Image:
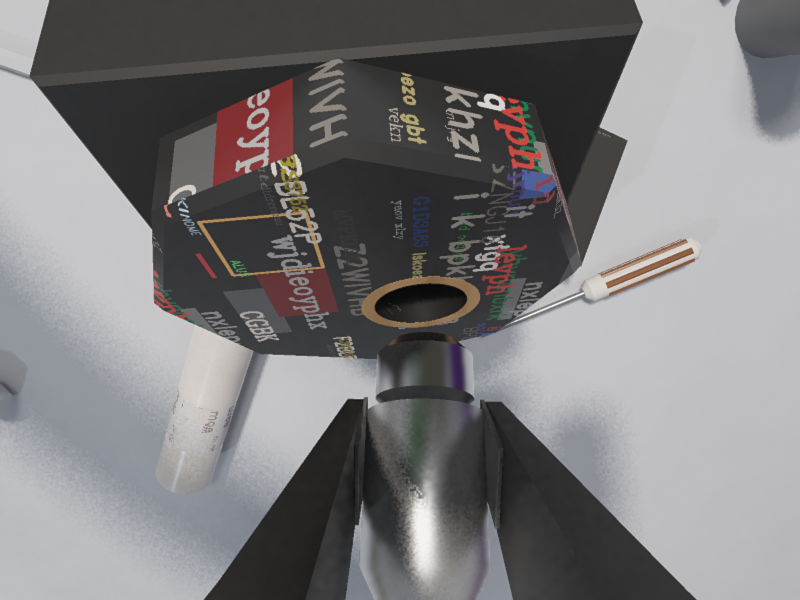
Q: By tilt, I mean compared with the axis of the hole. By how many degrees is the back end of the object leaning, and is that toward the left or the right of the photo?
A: 6°, toward the left.
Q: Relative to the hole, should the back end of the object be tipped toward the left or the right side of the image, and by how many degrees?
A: Toward the right side, 6 degrees
